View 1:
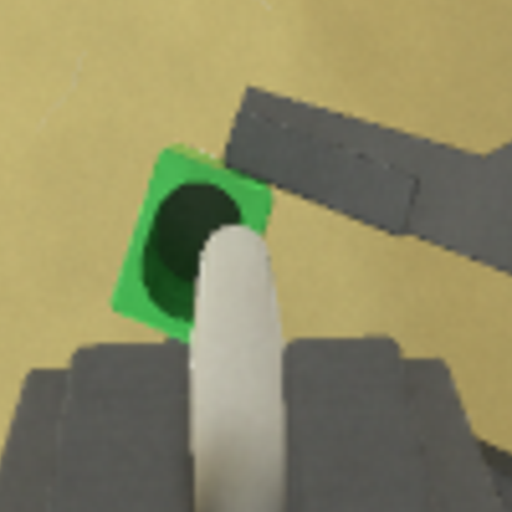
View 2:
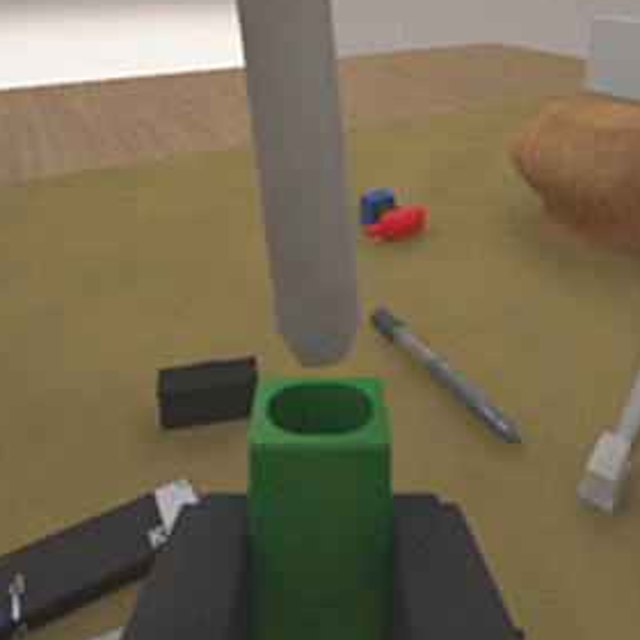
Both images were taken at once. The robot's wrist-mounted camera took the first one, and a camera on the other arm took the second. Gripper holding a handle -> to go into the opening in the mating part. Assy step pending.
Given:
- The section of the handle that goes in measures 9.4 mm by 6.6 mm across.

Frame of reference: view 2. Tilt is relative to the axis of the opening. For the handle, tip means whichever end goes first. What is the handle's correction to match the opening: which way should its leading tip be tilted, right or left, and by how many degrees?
Left, 6 degrees
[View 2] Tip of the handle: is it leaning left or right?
Right.
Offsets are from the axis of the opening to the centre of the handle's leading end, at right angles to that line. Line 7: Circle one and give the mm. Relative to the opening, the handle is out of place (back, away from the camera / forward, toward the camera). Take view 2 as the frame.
Forward, toward the camera, 4 mm
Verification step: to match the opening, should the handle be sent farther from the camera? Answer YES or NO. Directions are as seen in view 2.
YES
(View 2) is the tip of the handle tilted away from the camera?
yes
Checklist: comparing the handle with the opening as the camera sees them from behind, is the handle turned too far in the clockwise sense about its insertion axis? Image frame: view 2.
No
